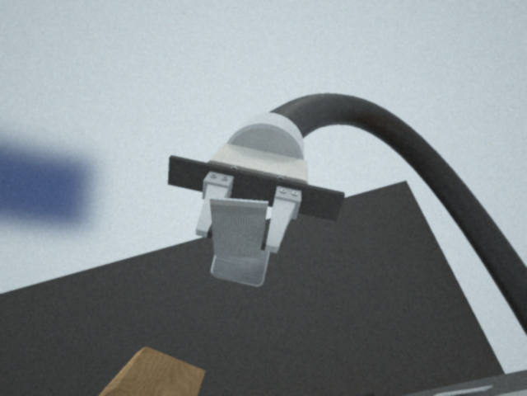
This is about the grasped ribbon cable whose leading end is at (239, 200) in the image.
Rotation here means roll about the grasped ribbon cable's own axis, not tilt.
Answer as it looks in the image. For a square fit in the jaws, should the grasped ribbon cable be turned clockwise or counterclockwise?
clockwise
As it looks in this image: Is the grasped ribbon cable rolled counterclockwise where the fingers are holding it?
yes
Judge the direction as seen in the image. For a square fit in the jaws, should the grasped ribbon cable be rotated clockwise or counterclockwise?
clockwise
